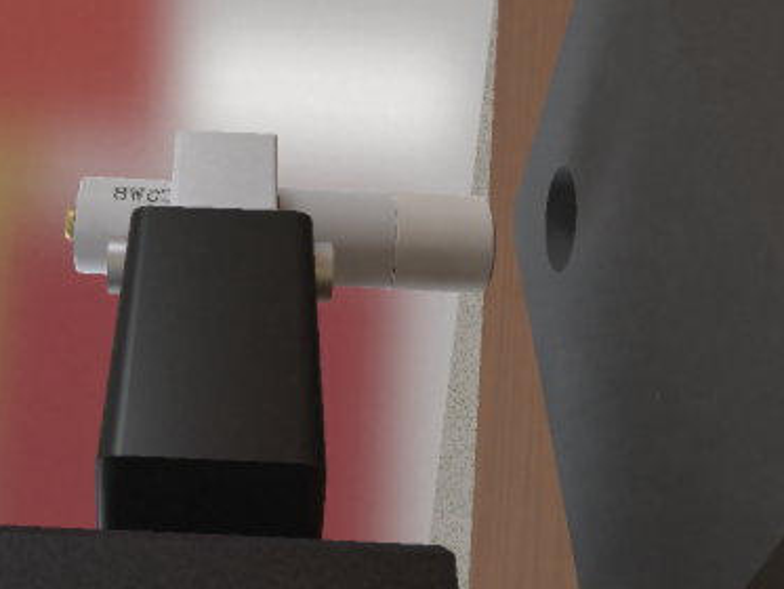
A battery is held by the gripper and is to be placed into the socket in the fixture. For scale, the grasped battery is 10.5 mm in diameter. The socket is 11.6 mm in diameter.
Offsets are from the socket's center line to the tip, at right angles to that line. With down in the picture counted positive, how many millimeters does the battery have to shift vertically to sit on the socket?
-3.4 mm

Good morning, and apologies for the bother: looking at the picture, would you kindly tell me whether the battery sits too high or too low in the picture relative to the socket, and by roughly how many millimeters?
Too low, by 3.4 mm

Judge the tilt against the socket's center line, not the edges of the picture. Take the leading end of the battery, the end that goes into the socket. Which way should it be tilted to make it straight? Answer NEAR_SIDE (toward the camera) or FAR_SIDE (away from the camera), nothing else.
NEAR_SIDE

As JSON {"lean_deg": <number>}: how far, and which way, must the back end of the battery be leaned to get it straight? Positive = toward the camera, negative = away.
{"lean_deg": -2.2}
